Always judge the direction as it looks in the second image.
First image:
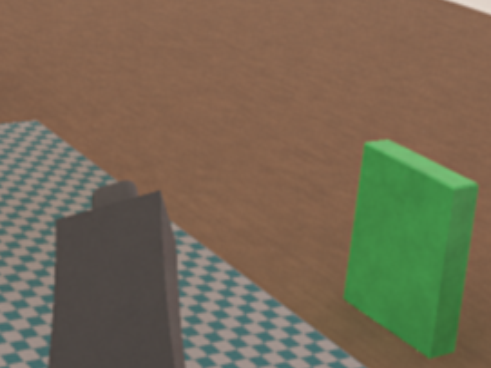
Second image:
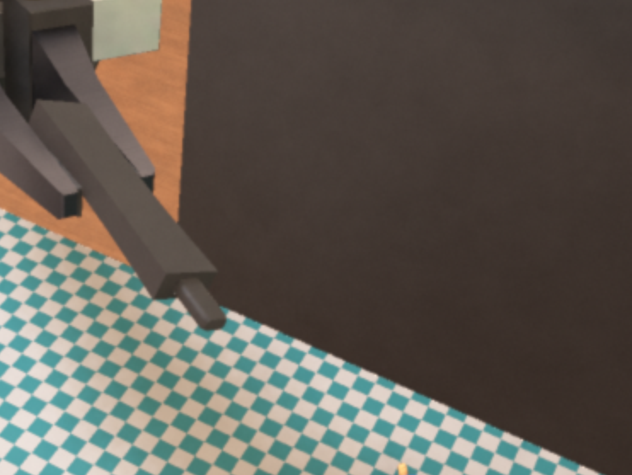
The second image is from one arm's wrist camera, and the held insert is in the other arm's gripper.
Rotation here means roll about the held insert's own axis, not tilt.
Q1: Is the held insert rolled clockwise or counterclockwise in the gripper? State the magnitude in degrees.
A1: 16.8° clockwise
